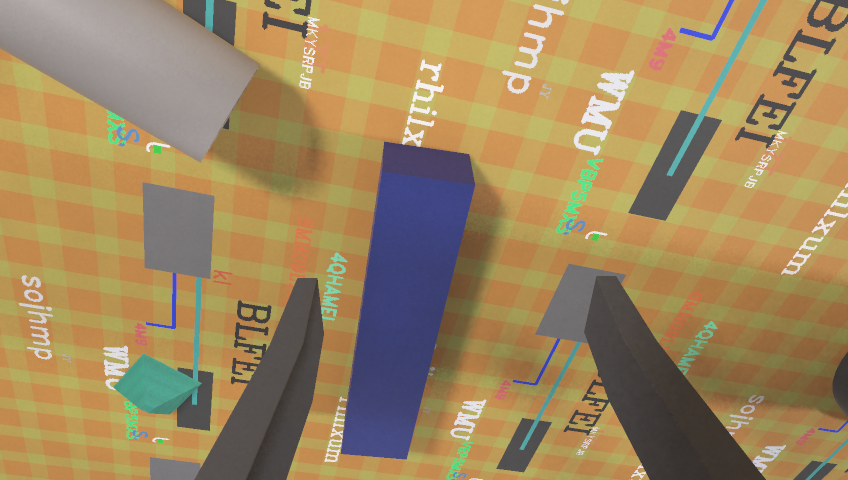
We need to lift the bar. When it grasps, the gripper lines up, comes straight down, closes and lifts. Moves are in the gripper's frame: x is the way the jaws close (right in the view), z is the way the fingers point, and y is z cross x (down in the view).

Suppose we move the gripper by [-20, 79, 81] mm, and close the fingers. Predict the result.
It's held firmly, and lifts cleanly.

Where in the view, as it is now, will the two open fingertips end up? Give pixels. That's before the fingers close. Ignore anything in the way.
[313, 322] and [459, 321]

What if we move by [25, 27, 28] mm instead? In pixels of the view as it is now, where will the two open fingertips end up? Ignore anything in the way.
[427, 313] and [633, 312]

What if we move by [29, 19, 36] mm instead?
[440, 276] and [645, 274]
